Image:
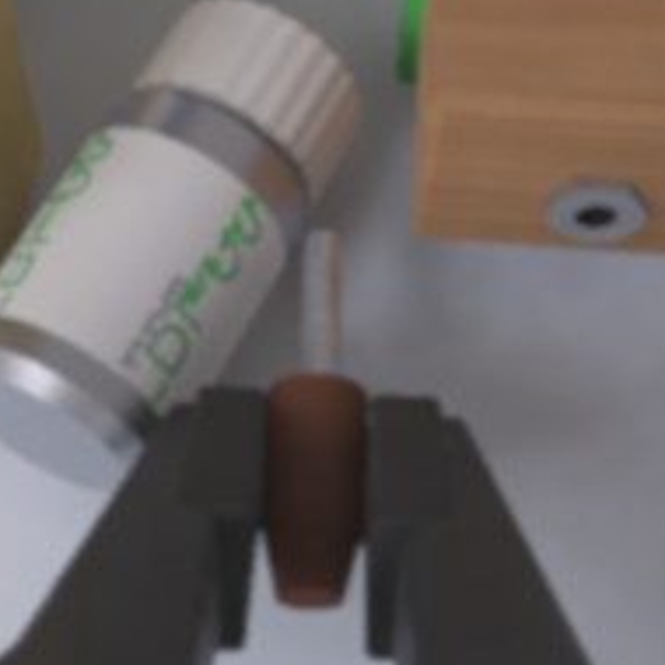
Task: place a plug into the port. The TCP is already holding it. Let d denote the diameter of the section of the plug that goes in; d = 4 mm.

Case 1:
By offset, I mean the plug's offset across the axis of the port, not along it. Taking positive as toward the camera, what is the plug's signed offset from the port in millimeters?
-2 mm
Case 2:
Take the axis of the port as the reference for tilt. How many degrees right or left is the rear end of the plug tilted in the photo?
1.6° right.
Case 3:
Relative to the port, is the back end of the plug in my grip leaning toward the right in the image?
Yes
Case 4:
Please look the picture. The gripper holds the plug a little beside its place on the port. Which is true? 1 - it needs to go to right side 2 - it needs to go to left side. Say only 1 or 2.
1
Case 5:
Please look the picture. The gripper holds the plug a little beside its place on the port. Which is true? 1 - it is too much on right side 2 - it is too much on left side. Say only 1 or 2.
2
